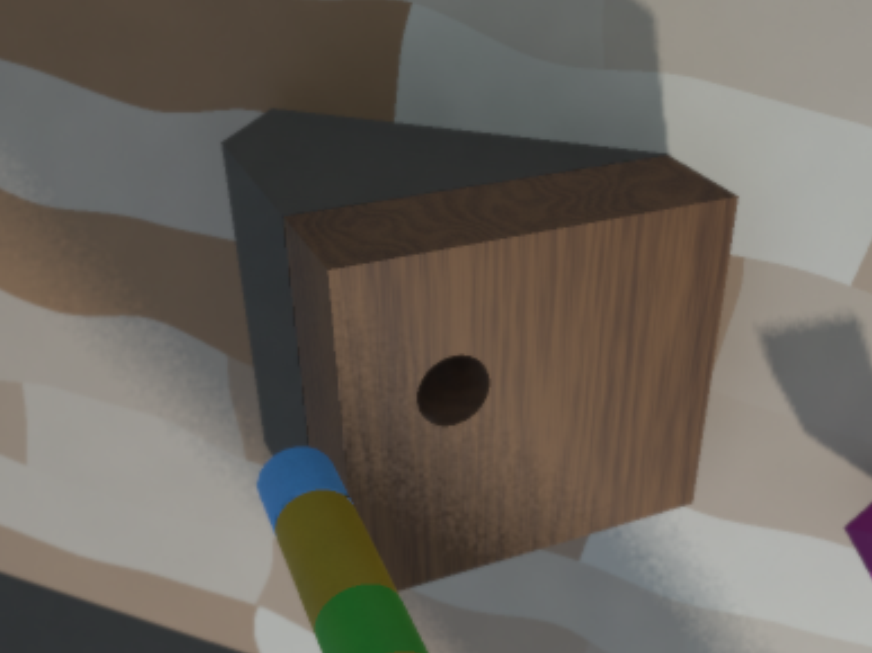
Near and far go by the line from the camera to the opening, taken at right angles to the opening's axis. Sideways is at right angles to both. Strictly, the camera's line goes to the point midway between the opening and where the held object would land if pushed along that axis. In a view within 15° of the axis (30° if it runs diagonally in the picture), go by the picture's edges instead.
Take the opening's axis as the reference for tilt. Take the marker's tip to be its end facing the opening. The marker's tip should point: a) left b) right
a
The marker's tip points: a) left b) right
b
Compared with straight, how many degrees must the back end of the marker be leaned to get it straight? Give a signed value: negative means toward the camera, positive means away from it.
+2.0°
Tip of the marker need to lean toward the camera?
Yes
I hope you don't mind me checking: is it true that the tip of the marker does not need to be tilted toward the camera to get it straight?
No
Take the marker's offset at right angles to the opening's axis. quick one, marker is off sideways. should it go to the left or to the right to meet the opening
to the right
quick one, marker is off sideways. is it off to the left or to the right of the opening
to the left
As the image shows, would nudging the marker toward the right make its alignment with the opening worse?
No
